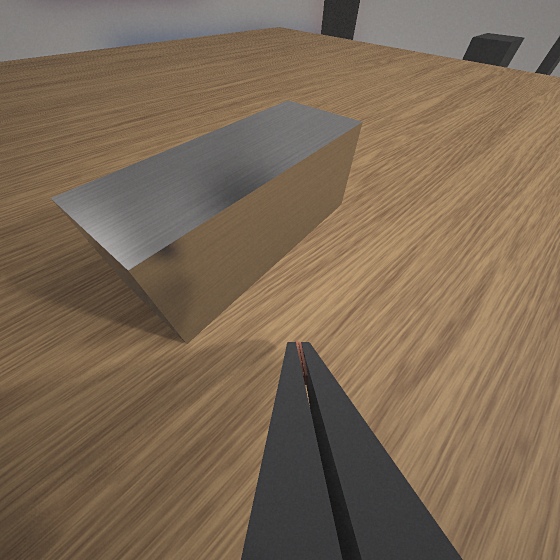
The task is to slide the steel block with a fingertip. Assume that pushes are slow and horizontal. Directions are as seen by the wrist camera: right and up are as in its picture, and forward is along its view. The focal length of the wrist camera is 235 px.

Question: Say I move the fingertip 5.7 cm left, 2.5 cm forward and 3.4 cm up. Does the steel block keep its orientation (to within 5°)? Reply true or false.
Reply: false

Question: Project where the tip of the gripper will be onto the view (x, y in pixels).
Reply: [198, 276]

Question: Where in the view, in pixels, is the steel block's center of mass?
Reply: [245, 202]

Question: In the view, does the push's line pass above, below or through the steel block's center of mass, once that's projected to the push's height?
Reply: Below it

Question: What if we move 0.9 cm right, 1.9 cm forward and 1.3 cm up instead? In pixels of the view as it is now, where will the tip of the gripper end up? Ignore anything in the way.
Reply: [312, 313]

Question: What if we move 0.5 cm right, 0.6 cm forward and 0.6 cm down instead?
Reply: [306, 354]
